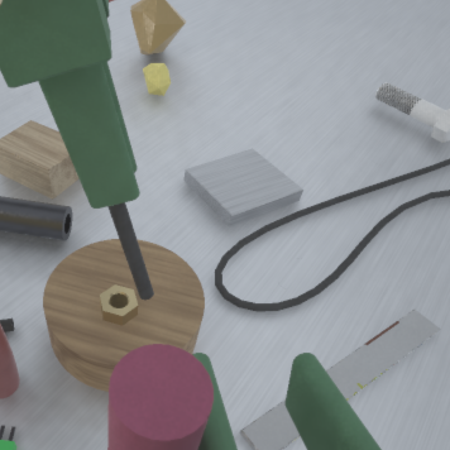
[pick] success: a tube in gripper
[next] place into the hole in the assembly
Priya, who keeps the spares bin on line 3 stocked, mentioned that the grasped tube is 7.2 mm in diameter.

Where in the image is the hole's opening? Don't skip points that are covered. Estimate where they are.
(118, 299)
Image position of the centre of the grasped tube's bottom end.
(146, 294)
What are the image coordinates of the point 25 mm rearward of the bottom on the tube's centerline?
(133, 255)
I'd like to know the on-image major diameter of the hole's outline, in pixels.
19
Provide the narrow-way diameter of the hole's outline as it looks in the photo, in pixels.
15
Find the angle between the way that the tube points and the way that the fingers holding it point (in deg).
8
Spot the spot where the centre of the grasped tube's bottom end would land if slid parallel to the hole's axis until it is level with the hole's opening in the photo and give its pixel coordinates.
(146, 299)
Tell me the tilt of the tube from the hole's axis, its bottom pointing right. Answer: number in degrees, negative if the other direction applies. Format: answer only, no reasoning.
16
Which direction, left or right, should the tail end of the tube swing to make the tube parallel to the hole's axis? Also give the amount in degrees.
16 deg right
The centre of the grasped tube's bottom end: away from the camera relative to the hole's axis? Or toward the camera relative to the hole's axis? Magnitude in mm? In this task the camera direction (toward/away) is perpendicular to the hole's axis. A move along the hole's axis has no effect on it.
1 mm away
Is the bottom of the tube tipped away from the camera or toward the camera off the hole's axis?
Toward
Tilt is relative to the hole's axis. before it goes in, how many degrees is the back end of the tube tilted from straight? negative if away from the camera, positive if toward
-6°
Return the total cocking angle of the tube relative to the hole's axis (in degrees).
17
